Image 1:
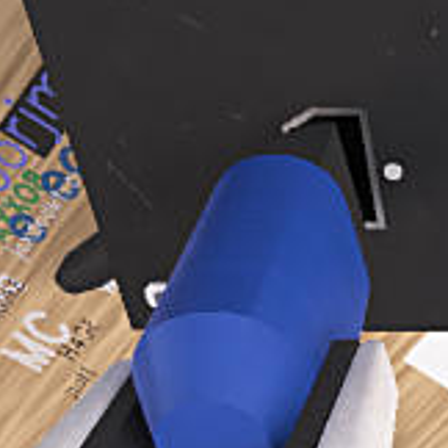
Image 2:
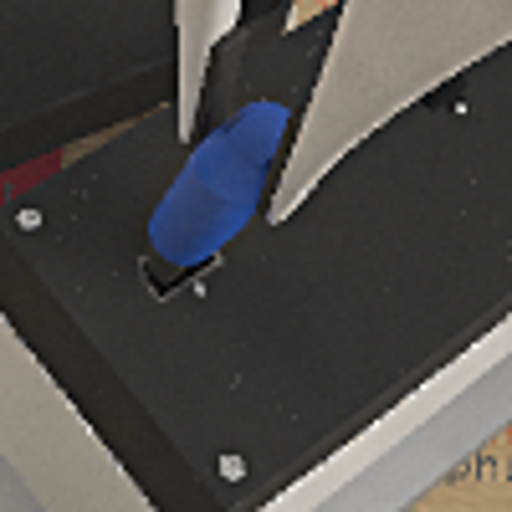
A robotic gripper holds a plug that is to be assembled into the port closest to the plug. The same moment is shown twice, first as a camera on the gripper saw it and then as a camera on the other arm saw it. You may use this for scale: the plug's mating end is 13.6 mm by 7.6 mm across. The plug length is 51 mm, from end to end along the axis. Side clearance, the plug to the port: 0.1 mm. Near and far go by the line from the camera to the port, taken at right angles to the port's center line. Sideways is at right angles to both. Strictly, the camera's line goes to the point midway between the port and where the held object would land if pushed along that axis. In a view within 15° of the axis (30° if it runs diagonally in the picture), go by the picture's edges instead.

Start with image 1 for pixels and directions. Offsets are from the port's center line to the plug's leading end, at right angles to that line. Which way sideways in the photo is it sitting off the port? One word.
left
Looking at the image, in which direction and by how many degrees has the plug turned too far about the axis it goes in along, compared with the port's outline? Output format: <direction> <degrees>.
counterclockwise 6
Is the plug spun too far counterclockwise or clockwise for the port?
Counterclockwise
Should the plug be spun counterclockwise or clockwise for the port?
Clockwise
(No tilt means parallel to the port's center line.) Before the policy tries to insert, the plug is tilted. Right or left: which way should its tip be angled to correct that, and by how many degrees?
Right, 7 degrees
